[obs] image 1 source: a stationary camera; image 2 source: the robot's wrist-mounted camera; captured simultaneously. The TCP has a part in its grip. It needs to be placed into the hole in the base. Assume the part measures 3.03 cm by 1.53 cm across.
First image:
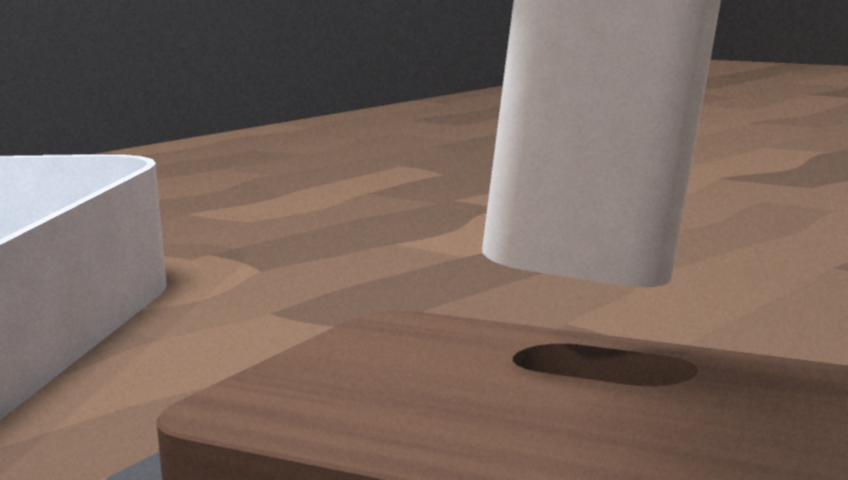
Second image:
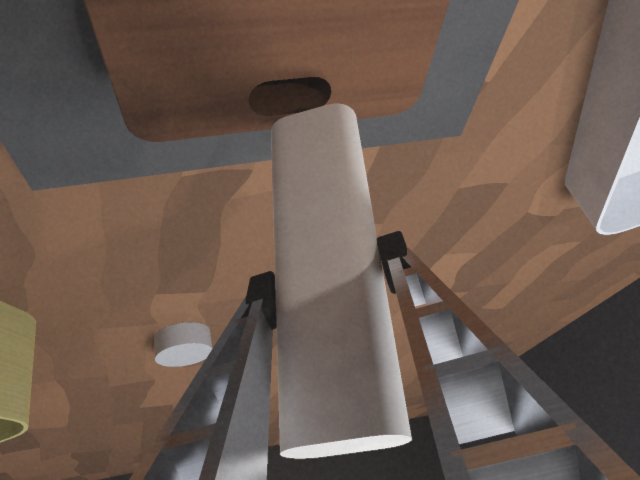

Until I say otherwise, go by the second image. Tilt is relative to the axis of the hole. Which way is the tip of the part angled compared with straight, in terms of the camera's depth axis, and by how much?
Away from the camera, 2.5°
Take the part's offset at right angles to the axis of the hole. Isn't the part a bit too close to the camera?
No
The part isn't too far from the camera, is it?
Yes, it is.
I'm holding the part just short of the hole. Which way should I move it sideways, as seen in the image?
Left.
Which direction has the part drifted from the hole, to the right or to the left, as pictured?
It has drifted to the right.
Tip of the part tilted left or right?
Right
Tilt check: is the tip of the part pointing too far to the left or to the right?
right
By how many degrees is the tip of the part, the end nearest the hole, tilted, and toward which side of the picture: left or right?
9.5° to the right
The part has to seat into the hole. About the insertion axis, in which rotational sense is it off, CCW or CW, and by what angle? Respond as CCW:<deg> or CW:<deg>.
CCW:21.0
